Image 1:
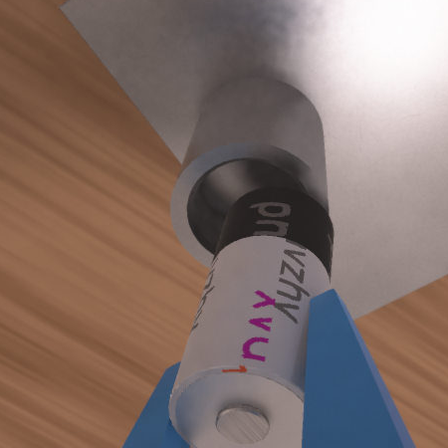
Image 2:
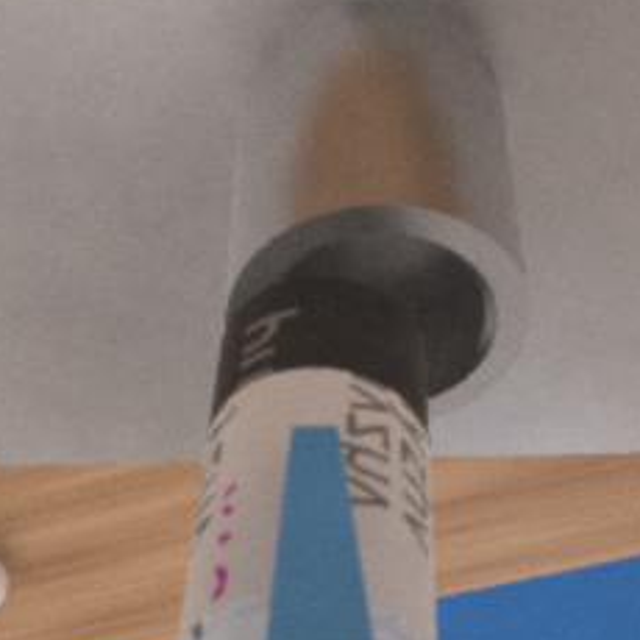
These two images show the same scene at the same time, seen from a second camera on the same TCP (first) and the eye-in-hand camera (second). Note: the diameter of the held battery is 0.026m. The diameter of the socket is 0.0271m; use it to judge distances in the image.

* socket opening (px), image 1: (249, 213)
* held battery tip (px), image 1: (279, 230)
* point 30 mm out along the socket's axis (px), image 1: (238, 297)
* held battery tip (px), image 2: (322, 362)
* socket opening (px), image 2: (377, 328)
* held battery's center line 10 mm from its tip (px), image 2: (320, 414)
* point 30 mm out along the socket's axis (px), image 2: (384, 521)
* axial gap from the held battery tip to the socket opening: 1.7 mm
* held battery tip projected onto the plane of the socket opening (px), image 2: (322, 352)
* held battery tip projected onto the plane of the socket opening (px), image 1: (279, 226)
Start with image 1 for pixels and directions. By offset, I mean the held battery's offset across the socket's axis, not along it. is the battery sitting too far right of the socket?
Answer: yes
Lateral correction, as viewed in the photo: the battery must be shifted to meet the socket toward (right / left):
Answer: Left
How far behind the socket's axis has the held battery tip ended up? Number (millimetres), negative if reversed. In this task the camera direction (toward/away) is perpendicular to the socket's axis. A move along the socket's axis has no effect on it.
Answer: 3.0
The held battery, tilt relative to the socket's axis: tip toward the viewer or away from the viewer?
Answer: toward
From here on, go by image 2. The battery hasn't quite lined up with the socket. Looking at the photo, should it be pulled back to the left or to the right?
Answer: It should be pulled back to the right.
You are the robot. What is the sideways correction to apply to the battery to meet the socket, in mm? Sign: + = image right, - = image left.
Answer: +6.9 mm
